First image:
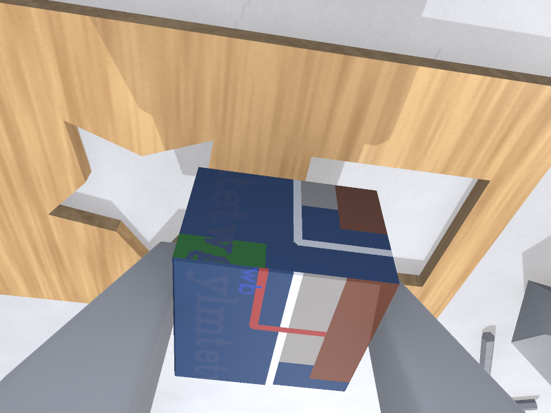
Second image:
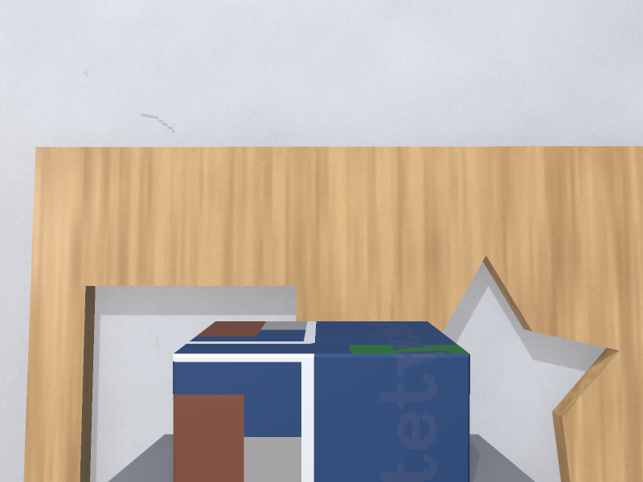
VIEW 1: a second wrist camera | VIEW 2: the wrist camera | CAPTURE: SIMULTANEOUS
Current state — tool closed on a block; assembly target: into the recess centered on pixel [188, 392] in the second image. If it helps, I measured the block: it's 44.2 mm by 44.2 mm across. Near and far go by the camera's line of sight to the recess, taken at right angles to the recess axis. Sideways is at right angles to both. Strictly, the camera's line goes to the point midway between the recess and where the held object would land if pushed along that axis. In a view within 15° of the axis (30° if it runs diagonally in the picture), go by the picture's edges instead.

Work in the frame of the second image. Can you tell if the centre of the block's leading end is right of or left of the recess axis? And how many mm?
29.4 mm right

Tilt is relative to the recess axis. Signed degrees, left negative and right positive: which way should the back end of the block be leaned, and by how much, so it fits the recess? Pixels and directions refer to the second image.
-2°

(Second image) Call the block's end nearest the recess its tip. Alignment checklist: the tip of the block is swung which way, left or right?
left

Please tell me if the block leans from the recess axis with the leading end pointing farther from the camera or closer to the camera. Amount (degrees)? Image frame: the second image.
3 deg closer

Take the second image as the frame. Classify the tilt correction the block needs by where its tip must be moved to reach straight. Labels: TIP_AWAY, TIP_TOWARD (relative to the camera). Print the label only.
TIP_AWAY
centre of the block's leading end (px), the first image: (276, 241)
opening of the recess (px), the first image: (374, 231)
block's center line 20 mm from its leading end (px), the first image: (273, 299)
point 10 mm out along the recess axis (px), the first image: (379, 255)
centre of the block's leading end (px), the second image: (321, 426)
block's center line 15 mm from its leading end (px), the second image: (321, 457)
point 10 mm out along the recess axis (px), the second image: (176, 404)
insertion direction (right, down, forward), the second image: [0.01, 0.06, 1.00]
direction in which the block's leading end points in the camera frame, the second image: [0.00, 0.00, 1.00]
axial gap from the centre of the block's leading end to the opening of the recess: 12.4 mm
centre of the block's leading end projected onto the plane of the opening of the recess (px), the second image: (321, 410)
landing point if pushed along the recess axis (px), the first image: (277, 210)

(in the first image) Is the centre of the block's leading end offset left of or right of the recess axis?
left
